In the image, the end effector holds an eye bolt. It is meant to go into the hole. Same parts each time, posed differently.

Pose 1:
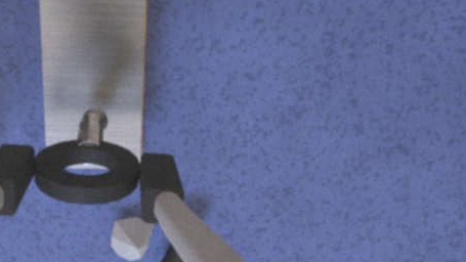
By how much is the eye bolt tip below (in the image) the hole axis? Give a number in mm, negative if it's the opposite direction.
-1.4
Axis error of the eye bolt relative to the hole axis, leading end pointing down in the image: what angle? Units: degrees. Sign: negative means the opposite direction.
-8
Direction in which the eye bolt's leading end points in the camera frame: [-0.05, -0.49, 0.87]
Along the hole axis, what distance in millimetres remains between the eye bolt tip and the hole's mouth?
Unclear from nearly end-on: probably 0 to 20 mm. A side view would help.

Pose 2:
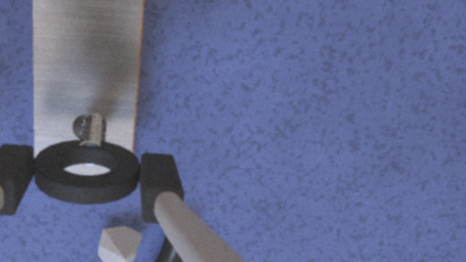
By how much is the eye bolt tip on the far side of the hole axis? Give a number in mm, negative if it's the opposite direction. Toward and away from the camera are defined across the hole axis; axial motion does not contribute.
-3.4
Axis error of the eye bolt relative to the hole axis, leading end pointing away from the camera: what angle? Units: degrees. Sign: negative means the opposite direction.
-7
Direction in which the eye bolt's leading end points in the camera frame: [-0.02, -0.49, 0.87]
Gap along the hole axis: 4.0 mm

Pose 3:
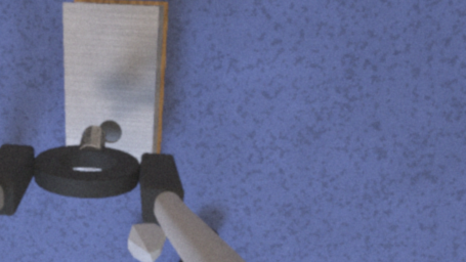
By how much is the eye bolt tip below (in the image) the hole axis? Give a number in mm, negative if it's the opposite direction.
-4.9
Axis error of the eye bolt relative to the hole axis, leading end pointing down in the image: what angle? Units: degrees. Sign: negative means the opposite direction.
0
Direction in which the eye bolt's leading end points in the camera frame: [-0.03, -0.37, 0.93]
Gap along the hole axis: 25.1 mm

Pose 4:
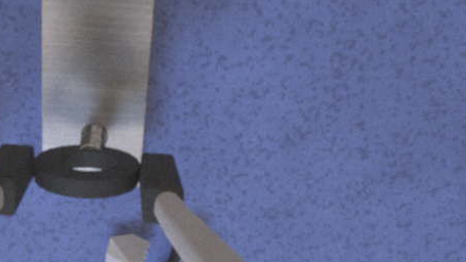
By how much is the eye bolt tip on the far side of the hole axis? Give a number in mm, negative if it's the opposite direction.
0.0
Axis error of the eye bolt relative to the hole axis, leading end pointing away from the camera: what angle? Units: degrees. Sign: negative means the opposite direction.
0
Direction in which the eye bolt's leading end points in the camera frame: [-0.03, -0.37, 0.93]
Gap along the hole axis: 0.4 mm

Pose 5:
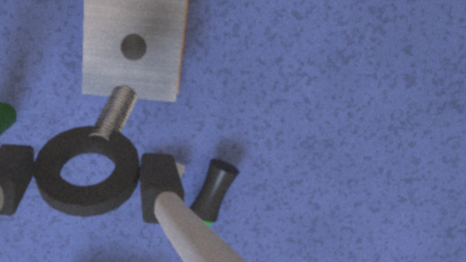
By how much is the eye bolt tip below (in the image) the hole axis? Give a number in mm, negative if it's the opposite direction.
14.0
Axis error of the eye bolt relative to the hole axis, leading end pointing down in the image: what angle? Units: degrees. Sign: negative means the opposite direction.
-28
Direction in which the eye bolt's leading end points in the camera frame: [0.31, -0.75, 0.58]
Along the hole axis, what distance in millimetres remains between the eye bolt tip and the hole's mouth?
Unclear from nearly end-on: probably 13 to 34 mm. A side view would help.
